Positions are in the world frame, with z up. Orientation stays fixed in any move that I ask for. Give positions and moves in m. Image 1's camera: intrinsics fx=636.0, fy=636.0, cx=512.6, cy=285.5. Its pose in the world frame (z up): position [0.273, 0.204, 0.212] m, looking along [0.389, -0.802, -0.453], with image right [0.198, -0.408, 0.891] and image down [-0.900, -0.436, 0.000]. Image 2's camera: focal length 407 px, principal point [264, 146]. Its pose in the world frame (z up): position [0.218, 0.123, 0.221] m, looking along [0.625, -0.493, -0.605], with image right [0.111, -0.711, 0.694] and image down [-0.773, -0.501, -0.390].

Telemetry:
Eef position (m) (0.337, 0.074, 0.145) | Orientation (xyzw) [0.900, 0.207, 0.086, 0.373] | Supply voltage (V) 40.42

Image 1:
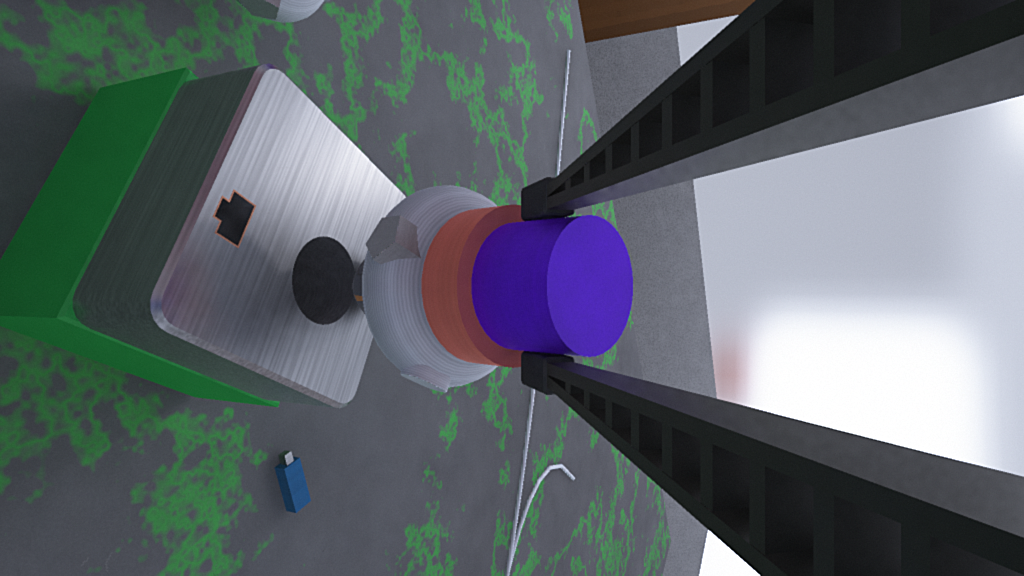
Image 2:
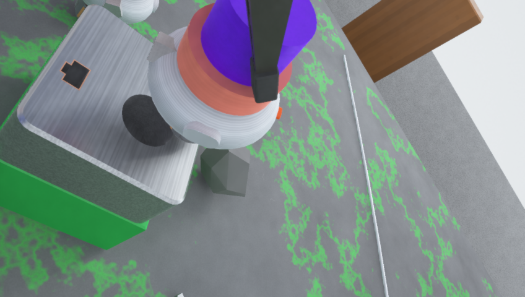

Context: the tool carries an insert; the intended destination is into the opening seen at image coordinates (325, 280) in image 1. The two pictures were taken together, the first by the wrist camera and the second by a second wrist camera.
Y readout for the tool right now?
0.074
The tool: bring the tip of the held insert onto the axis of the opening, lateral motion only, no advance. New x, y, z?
(0.330, 0.092, 0.145)
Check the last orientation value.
[0.900, 0.207, 0.086, 0.373]
